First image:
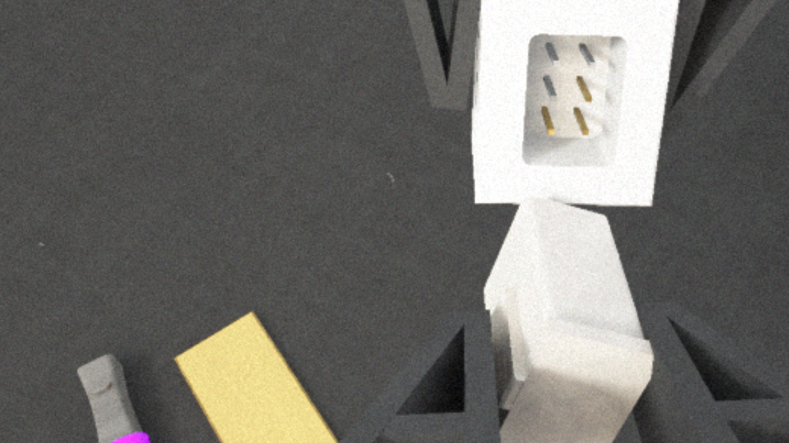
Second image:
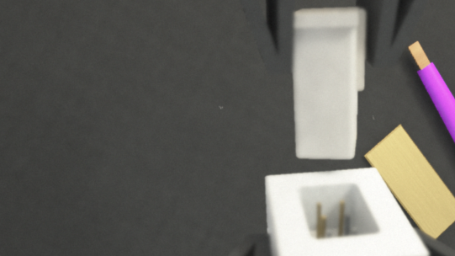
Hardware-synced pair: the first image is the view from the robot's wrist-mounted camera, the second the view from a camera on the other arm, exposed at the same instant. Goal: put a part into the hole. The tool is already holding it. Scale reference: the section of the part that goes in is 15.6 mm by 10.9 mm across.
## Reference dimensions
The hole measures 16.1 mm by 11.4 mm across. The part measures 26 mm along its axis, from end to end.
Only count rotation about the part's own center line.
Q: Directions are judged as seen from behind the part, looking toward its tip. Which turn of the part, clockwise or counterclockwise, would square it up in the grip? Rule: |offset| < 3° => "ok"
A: counterclockwise
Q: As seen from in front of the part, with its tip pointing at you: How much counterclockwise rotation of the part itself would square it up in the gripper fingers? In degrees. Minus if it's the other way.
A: -21
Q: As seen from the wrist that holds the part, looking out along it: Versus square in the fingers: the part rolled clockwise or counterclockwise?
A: clockwise
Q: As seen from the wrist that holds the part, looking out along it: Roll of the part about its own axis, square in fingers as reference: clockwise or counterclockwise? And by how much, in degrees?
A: clockwise, 21°
